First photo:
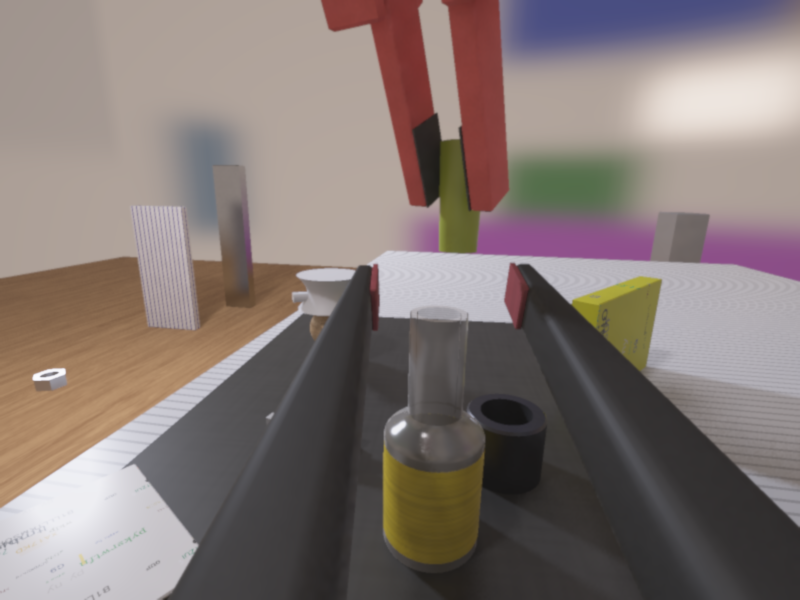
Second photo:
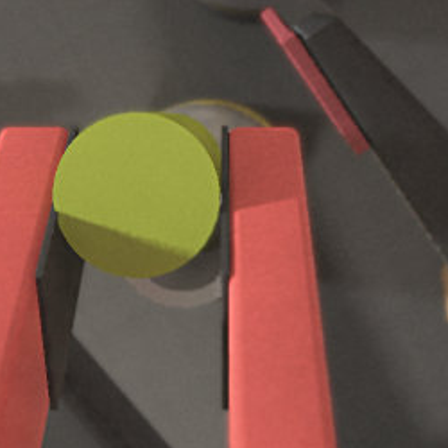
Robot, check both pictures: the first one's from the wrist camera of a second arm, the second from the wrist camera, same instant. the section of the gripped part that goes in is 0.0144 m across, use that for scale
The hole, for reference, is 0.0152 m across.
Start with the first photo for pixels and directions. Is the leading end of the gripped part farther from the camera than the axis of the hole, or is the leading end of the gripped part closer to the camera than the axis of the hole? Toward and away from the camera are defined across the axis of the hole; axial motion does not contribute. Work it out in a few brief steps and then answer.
Leading end at [457, 251], hole at [439, 313]
Gap along the axis ≈ 20.1 mm
Pushed straight in, it lands at [454, 305]
Its miss has a component of 8.3 px farther from the camera
Scale that way ≈ 0.77 px/mm
Offset = 8.3 / 0.77 = 10.8 mm
Answer: Farther
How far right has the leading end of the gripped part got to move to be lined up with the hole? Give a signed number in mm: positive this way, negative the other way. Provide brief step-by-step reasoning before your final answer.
Leading end at [457, 251], hole at [439, 313]
Gap along the axis ≈ 20.1 mm
Pushed straight in, it lands at [454, 305]
Its miss has a component of 15.1 px right
Scale that way ≈ 2.84 px/mm
Offset = 15.1 / 2.84 = 5.3 mm
Answer: -5.3
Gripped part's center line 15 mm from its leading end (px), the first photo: [459, 207]
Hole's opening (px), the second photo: [182, 239]
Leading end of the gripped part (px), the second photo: [169, 166]
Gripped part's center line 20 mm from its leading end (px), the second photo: [153, 180]
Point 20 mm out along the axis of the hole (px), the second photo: [171, 261]
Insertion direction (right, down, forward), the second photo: [0.03, -0.10, 0.99]
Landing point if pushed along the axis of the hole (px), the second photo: [180, 155]
